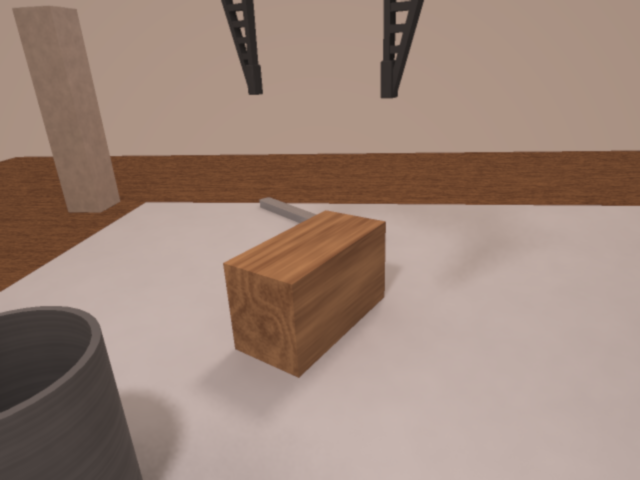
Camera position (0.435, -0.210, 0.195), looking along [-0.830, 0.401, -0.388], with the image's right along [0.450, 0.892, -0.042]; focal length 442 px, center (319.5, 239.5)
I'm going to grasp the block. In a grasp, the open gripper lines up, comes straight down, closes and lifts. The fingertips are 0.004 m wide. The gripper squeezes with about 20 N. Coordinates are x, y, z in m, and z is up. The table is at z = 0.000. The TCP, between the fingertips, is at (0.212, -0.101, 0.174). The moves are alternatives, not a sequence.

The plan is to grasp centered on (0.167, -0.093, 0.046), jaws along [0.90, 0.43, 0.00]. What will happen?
It's held firmly, and lifts cleanly.

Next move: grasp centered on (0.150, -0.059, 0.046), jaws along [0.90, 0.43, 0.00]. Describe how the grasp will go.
It's held firmly, and lifts cleanly.

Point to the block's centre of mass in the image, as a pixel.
(314, 282)

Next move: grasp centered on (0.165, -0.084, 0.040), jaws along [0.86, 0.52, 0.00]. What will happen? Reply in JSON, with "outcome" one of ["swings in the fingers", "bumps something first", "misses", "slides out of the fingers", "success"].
{"outcome": "success"}

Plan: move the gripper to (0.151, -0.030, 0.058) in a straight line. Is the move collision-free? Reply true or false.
false

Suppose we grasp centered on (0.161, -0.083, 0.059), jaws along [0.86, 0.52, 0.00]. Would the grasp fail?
No.

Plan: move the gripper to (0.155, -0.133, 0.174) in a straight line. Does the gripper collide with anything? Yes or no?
No

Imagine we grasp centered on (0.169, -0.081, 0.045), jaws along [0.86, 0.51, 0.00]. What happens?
It's held firmly, and lifts cleanly.

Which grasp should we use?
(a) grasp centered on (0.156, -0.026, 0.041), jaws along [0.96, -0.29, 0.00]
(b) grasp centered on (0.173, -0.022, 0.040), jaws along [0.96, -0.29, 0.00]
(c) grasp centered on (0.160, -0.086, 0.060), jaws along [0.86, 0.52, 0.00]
(c)
